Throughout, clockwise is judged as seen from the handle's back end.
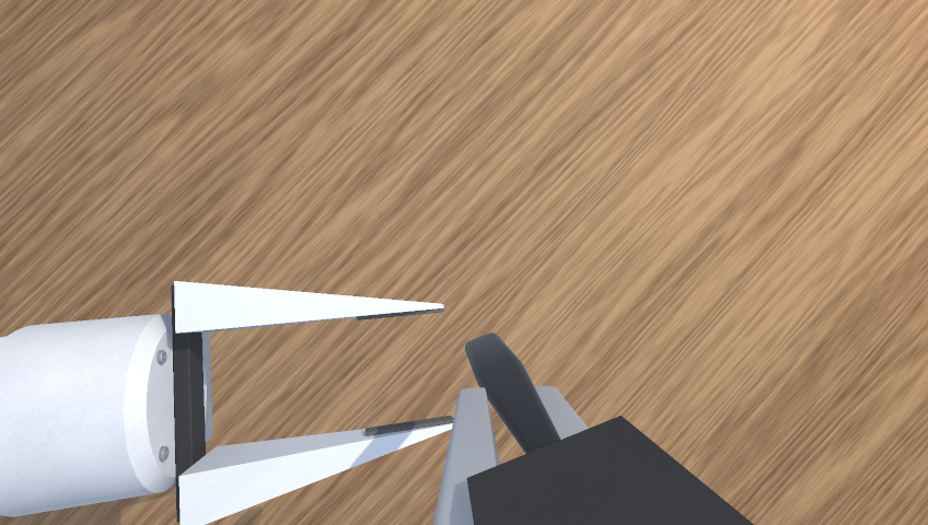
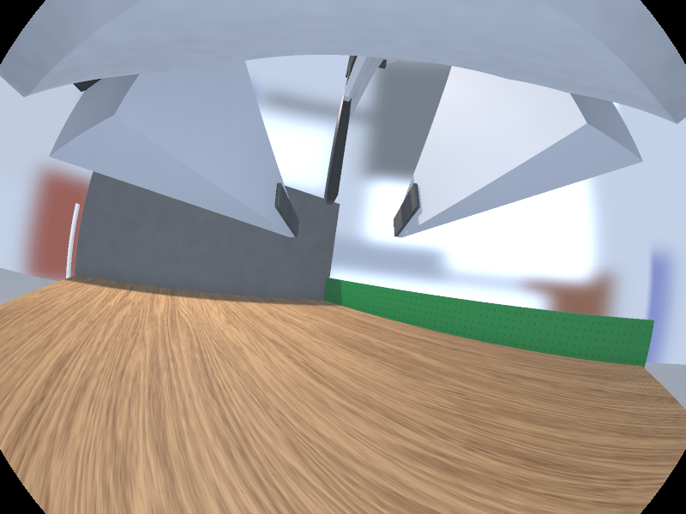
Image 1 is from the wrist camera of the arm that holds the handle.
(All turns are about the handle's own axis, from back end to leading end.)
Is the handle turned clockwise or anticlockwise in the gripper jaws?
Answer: Anticlockwise
